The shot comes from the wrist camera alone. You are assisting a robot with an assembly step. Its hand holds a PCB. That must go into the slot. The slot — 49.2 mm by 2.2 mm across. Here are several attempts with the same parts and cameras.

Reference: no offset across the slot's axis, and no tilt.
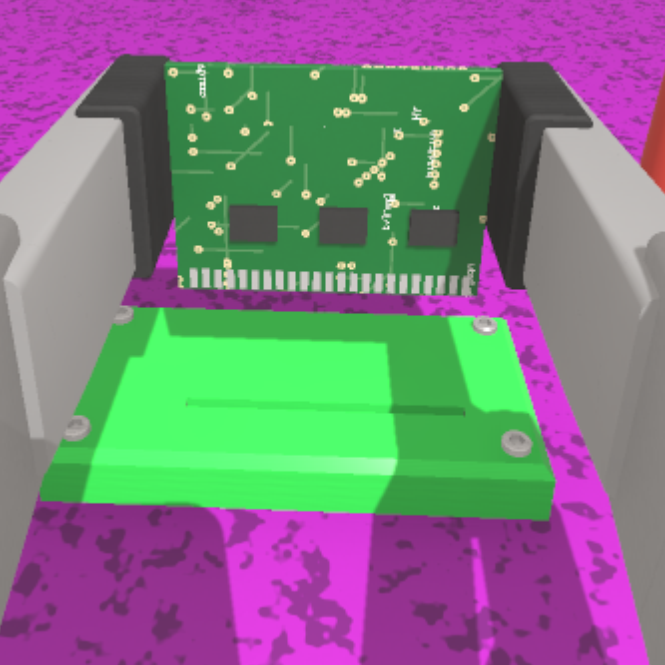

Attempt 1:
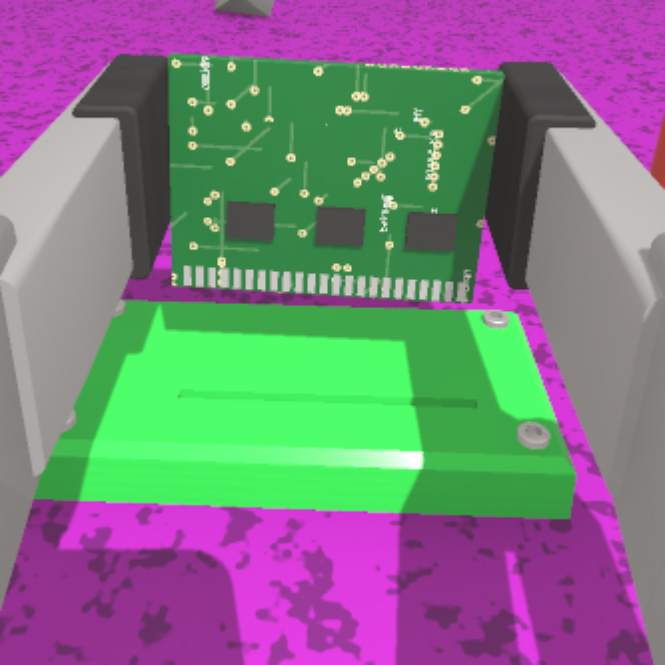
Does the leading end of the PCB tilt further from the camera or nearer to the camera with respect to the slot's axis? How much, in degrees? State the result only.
0 deg

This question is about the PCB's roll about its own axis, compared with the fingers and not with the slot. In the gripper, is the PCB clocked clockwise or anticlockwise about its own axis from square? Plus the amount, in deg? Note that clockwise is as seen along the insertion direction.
0 deg

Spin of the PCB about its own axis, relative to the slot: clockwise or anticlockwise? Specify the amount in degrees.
0 deg

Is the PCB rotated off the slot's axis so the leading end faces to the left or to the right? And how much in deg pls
2 deg left

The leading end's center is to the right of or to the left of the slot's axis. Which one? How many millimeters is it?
1 mm left

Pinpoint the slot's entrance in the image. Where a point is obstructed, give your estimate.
(326, 398)

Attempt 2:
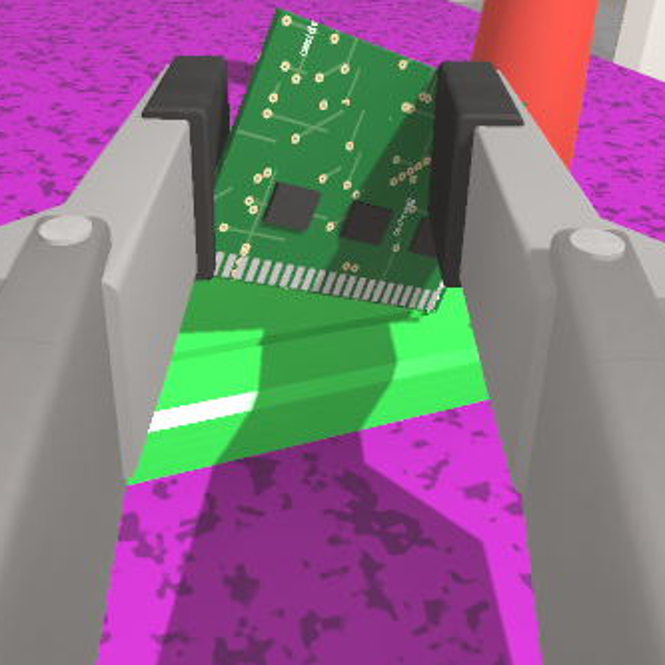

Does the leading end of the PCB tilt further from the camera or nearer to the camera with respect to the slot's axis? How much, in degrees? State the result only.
12 deg nearer

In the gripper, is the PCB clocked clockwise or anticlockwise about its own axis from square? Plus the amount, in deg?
32 deg anticlockwise

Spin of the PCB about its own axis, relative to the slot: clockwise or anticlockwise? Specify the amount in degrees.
3 deg anticlockwise

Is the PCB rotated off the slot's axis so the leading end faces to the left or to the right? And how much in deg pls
16 deg left

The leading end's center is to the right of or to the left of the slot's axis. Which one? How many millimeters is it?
2 mm right

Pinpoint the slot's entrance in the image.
(300, 334)

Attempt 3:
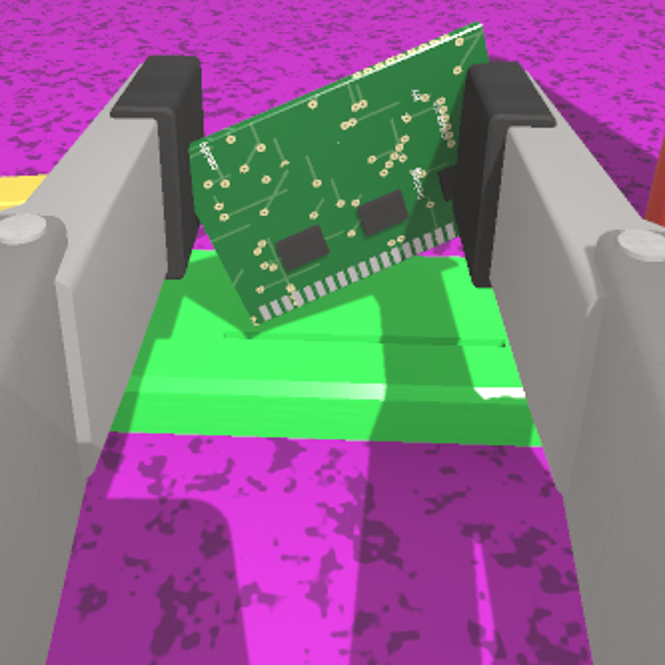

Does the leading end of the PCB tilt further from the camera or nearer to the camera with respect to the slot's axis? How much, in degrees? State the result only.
17 deg further

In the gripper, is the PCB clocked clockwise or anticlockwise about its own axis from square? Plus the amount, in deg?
19 deg anticlockwise

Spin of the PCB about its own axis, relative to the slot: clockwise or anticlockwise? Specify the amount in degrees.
17 deg anticlockwise

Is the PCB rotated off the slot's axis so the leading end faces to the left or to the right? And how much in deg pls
15 deg right

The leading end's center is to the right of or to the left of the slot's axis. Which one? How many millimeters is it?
3 mm right

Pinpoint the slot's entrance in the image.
(363, 338)

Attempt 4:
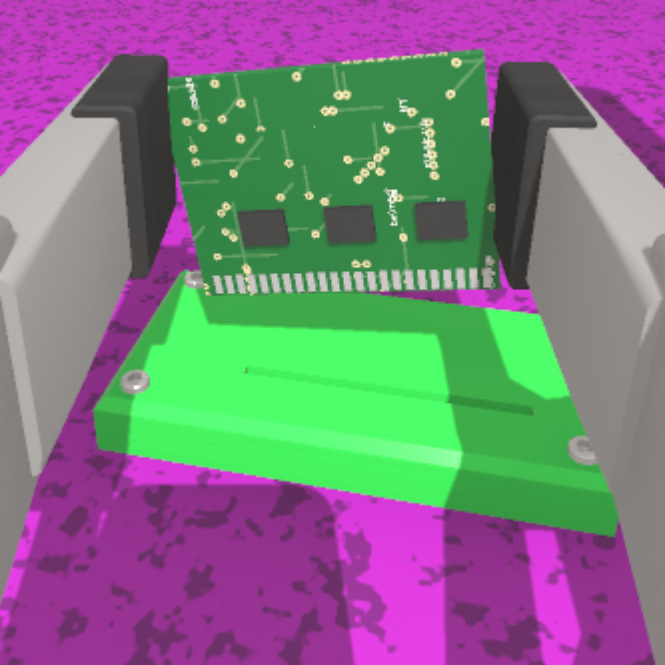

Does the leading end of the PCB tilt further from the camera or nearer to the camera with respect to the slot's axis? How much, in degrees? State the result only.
0 deg

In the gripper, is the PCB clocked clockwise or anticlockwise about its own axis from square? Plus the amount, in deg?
9 deg clockwise

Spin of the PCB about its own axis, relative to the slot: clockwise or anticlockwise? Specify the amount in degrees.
1 deg anticlockwise

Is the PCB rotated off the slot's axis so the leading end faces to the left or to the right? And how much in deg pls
9 deg right

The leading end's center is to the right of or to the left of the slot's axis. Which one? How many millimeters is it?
7 mm left

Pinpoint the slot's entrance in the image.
(384, 389)

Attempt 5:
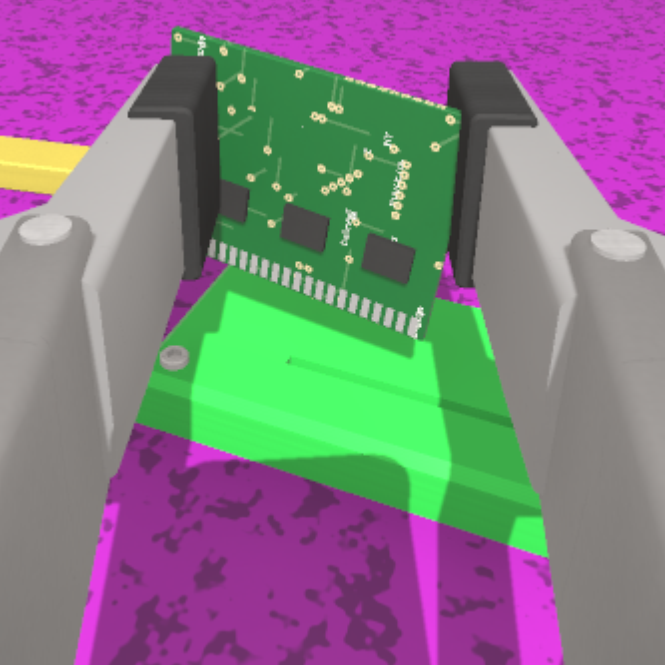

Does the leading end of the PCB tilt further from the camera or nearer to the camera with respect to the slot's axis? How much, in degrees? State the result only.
2 deg further

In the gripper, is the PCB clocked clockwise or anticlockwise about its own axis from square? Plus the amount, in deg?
23 deg clockwise

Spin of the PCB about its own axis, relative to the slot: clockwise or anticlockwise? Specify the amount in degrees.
4 deg clockwise

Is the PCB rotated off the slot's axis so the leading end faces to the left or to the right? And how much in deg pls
5 deg left

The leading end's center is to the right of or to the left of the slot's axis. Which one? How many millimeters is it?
25 mm left

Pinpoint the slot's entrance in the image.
(430, 400)

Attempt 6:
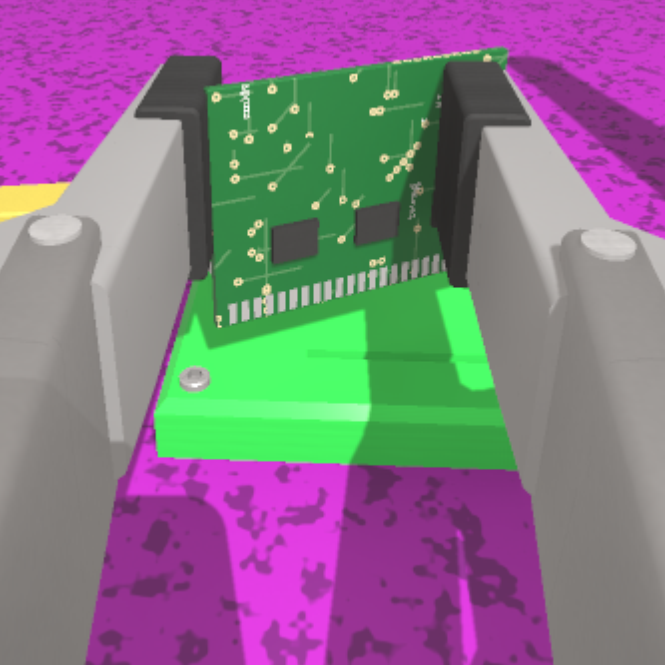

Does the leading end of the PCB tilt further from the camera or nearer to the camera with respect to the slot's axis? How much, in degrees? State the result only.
0 deg

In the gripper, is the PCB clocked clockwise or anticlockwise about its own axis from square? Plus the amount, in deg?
26 deg anticlockwise

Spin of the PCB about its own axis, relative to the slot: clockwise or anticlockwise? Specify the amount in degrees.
26 deg anticlockwise

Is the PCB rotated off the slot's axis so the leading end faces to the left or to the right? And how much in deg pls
0 deg

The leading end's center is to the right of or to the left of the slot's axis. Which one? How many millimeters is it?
17 mm left

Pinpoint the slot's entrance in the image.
(456, 358)

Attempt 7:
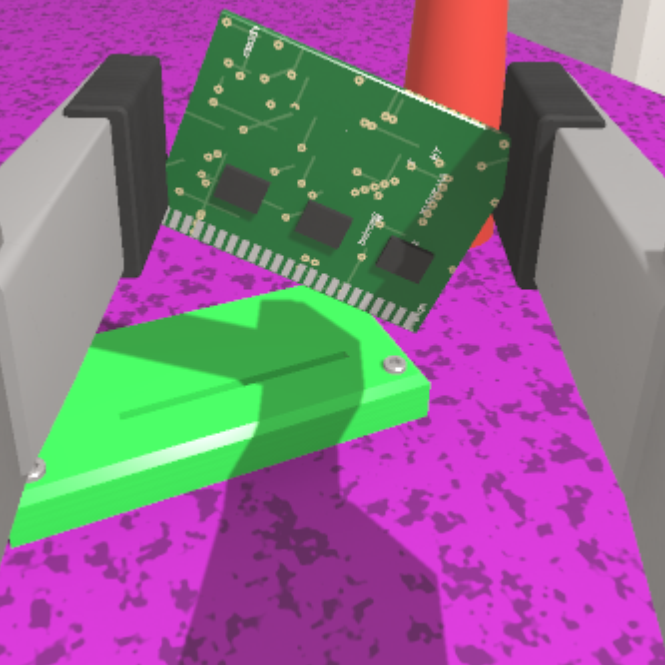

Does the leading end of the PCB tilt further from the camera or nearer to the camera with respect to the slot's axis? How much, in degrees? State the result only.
8 deg further

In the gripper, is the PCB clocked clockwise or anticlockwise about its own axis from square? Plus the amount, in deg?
7 deg clockwise

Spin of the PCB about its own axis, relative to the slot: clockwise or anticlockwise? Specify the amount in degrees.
32 deg clockwise

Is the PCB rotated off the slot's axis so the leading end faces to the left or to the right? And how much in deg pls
21 deg left

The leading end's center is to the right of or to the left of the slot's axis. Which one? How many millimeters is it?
8 mm right

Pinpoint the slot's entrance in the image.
(239, 383)
